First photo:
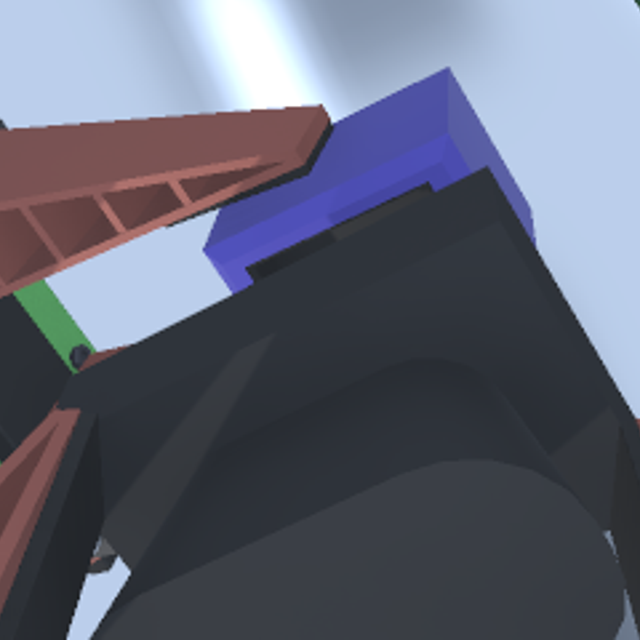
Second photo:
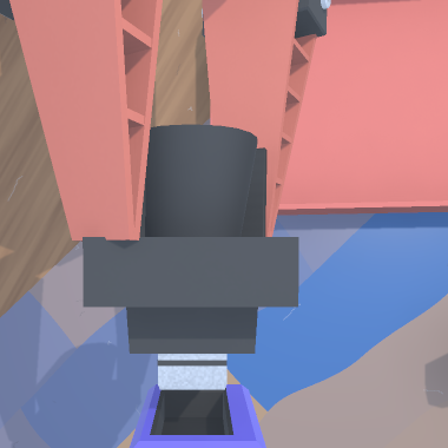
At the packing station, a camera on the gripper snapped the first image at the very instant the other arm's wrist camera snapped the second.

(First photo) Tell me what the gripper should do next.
Swing the held part's back end 3.3 degrees left and 2.4 degrees away from the camera, pivoting on its tip. Then slide it straight in.

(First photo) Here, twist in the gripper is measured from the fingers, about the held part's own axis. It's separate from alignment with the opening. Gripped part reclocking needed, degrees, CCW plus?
-30.5°

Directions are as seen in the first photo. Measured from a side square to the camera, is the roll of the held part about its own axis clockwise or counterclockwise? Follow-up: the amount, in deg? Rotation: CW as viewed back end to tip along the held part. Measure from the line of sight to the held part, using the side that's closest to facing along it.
31.5 degrees counterclockwise

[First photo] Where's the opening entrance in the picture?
(365, 274)

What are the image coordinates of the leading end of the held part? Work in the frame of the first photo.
(359, 310)

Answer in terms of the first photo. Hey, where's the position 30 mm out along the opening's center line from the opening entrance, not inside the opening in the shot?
(344, 429)

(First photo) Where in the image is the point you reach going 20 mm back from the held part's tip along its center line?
(356, 413)

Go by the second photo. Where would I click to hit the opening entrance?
(192, 408)

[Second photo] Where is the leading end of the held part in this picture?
(193, 375)

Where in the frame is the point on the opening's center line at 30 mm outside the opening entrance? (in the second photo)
(192, 279)

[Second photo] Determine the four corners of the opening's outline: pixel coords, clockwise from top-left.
(164, 389), (222, 389), (229, 433), (154, 433)

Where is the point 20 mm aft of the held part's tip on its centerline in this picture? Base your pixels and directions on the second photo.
(193, 288)

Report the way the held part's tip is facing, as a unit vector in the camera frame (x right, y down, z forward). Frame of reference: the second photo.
[0.00, 1.00, 0.04]

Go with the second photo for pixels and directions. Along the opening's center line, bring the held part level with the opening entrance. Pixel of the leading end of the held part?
(193, 408)

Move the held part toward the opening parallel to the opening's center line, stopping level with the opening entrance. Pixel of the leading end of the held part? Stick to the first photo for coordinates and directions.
(364, 275)

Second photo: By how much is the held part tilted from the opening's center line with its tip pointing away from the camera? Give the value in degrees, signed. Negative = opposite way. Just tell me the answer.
-4.1
